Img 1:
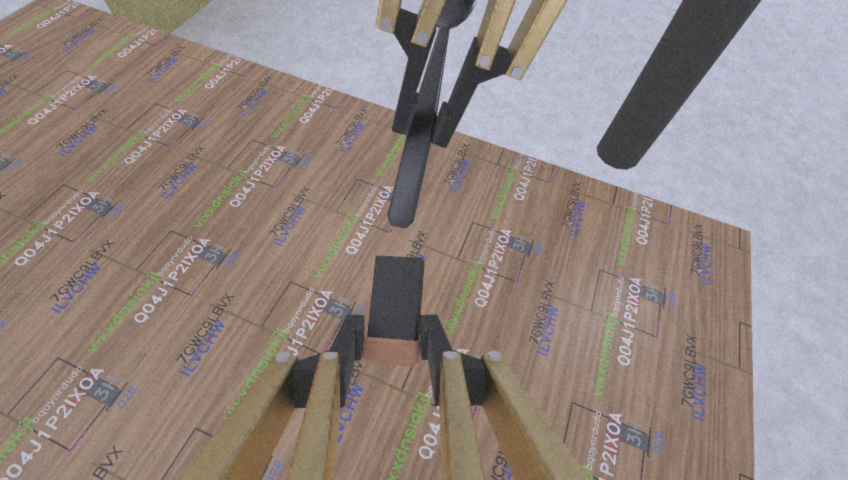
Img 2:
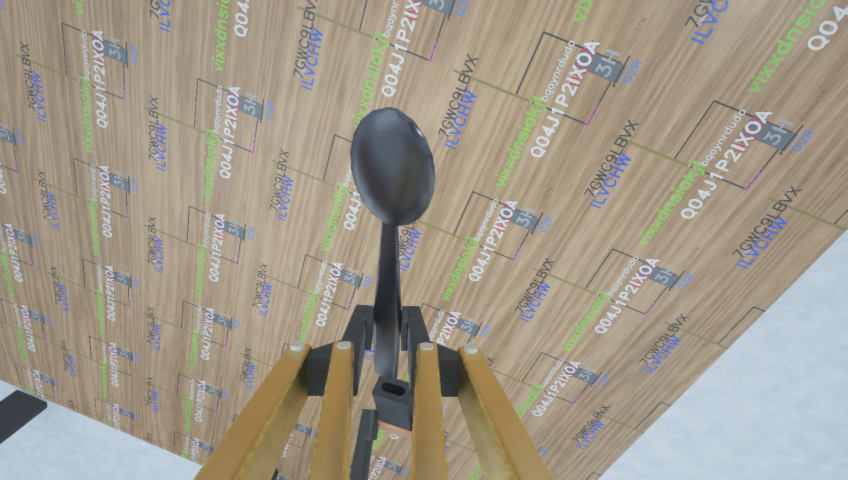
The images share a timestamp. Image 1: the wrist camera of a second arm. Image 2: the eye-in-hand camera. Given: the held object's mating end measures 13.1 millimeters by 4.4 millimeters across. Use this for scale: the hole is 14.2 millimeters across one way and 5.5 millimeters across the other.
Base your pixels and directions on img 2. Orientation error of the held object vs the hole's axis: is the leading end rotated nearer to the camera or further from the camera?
further

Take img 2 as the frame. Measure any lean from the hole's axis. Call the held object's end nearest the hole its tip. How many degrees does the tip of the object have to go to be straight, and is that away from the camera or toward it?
4°, toward the camera

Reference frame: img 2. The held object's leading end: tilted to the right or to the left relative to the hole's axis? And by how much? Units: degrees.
6 degrees left

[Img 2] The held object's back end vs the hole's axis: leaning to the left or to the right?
right

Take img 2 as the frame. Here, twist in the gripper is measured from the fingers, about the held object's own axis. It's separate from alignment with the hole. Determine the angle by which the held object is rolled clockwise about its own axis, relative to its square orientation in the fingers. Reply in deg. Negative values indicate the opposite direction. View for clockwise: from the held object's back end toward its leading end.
22

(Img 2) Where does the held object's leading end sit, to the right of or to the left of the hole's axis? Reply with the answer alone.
left

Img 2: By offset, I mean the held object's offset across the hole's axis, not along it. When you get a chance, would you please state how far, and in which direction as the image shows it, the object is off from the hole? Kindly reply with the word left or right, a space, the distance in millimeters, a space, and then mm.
left 2.3 mm
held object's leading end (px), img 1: (398, 226)
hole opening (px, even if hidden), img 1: (400, 259)
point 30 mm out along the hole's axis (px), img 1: (406, 197)
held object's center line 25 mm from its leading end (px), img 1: (409, 177)
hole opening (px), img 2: (393, 388)
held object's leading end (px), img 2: (385, 375)
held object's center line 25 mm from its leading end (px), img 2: (386, 351)
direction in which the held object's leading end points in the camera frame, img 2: [-0.08, 0.70, 0.71]
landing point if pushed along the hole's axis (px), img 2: (388, 389)
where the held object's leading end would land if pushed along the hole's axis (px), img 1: (395, 258)

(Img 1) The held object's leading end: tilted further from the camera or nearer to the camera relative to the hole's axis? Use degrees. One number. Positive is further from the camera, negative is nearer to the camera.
1

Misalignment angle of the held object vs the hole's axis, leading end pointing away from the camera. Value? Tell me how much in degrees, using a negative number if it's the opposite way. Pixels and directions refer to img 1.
1

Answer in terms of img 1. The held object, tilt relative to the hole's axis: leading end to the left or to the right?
left

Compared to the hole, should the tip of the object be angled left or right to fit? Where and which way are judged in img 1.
Right.
